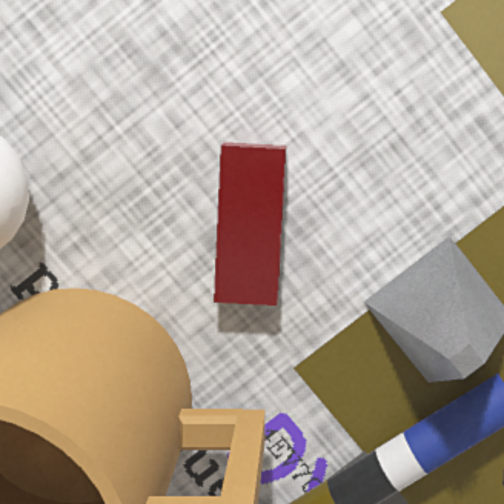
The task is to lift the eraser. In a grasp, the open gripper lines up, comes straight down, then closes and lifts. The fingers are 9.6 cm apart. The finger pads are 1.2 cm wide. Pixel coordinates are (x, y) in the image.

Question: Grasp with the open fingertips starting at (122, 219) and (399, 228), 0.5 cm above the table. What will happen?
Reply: It's held firmly, and lifts cleanly.
